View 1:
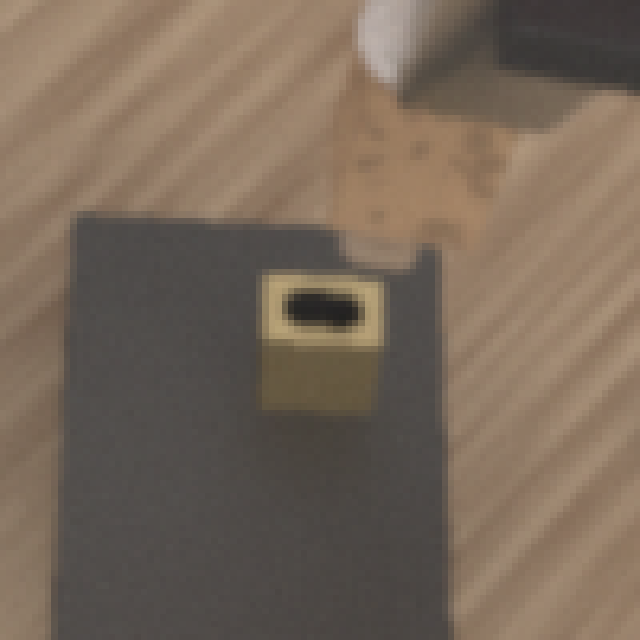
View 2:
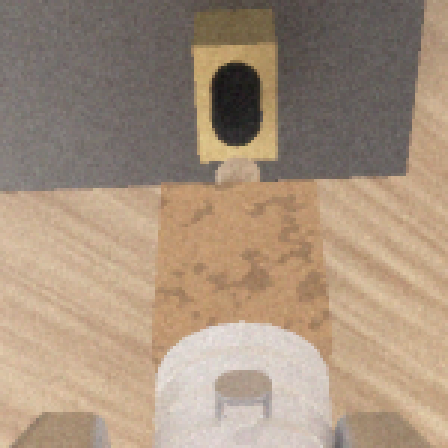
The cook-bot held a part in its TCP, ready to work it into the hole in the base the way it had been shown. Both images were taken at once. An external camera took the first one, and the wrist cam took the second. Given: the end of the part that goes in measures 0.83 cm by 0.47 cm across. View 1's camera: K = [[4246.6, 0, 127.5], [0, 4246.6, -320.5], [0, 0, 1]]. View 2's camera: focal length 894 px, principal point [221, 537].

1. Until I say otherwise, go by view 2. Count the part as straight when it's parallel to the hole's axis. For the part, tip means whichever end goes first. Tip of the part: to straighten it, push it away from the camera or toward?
Away
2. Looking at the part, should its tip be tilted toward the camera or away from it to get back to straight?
away
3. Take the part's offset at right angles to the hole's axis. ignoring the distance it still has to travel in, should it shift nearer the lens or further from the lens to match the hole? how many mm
nearer the lens, 5.0 mm
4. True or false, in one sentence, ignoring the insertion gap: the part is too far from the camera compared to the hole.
True, it is too far from the camera.
